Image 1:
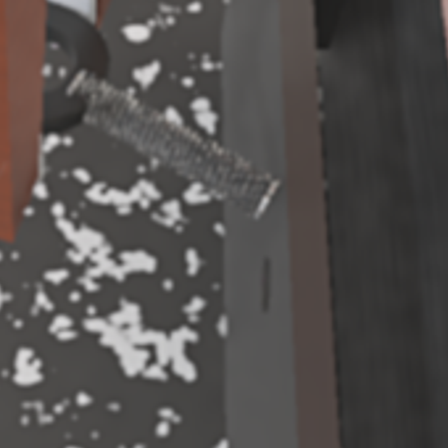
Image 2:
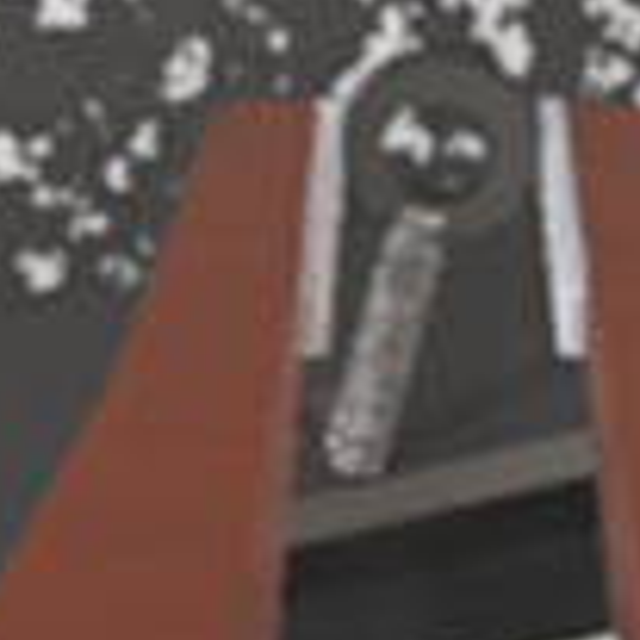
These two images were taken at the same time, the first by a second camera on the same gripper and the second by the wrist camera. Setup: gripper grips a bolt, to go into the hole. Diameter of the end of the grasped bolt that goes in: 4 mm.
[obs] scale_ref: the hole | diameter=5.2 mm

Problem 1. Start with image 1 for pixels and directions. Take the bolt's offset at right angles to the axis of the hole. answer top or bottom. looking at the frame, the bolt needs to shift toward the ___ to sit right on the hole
bottom
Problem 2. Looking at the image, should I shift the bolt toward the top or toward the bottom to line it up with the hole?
Shift it toward the bottom of the image.
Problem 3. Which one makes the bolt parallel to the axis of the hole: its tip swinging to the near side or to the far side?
Far side
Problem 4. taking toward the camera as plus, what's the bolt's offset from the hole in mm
+7 mm
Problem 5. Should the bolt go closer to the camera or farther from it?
Farther
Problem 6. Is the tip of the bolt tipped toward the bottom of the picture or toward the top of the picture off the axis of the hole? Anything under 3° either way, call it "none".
Down
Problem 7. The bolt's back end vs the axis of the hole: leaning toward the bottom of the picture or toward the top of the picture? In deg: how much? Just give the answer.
Up, 28°
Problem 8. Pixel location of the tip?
[269, 200]
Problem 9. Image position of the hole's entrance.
[265, 284]
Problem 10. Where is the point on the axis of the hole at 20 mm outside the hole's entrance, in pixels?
[47, 275]
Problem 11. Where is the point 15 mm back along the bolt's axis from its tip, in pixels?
[120, 115]
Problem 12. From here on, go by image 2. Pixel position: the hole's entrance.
[319, 410]
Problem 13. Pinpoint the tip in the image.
[354, 455]
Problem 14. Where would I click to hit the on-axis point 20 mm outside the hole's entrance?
[240, 160]
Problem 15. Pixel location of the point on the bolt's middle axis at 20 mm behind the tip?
[425, 200]
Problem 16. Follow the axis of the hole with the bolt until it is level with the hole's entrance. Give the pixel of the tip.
[359, 468]
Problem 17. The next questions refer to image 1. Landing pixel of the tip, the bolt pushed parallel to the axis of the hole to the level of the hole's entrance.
[281, 200]
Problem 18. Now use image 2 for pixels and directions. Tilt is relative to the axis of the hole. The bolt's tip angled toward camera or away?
away
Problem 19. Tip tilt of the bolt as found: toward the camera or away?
As found, the tip is tilted 10° away from the camera.
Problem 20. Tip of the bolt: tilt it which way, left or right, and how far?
29° to the right
